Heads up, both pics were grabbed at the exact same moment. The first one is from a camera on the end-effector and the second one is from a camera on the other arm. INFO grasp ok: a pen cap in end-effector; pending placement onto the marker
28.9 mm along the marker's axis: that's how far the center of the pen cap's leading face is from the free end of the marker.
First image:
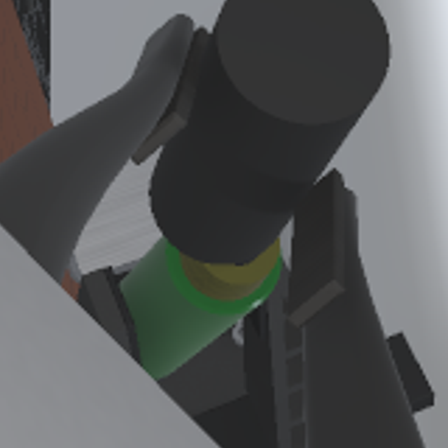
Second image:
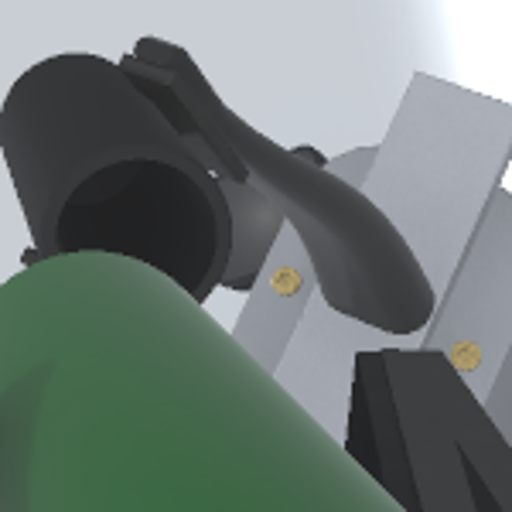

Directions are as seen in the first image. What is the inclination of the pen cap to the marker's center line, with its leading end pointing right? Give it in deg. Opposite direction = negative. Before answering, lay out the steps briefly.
Leading end at (219, 196)
30 mm back along its center line: (267, 108)
If it were straight, that would be at (285, 125)
The difference has a component of 18.0 px left
At about 8.68 px/mm, that's 18.0 / 8.68 = 2.1 mm
Its tail end leans asin(2.1 / 30) = 4° that way, so its leading end points right
So: +4
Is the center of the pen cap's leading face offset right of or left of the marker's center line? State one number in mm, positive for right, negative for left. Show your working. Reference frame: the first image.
Leading end at (219, 196), marker at (247, 233)
Gap along the axis ≈ 28.9 mm
Pushed straight on, it lands at (169, 250)
Its miss has a component of 77.5 px left
Scale that way ≈ 6.79 px/mm
Offset = 77.5 / 6.79 = 11.4 mm
So: -11.4
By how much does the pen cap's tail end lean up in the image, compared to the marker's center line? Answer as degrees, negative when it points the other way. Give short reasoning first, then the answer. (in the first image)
Leading end at (219, 196)
30 mm back along its center line: (267, 108)
If it were straight, that would be at (285, 125)
The difference has a component of 15.1 px up in the image
At about 8.53 px/mm, that's 15.1 / 8.53 = 1.8 mm
Its tail end leans asin(1.8 / 30) = 3° that way, so its leading end points down in the image
So: +3
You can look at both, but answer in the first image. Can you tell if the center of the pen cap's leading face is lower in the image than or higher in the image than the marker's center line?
Lower
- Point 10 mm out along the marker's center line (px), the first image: (266, 215)
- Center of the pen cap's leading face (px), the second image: (136, 239)
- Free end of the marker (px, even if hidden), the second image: (56, 334)
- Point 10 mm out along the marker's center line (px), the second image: (37, 303)
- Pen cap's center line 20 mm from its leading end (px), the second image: (107, 186)
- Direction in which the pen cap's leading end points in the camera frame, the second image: [0.14, 0.22, -0.97]
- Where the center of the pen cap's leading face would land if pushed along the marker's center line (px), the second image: (210, 312)
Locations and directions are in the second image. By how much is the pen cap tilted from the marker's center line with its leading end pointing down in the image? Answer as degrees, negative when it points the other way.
+5
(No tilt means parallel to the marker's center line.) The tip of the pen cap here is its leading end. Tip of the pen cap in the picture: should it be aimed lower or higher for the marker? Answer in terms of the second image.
higher
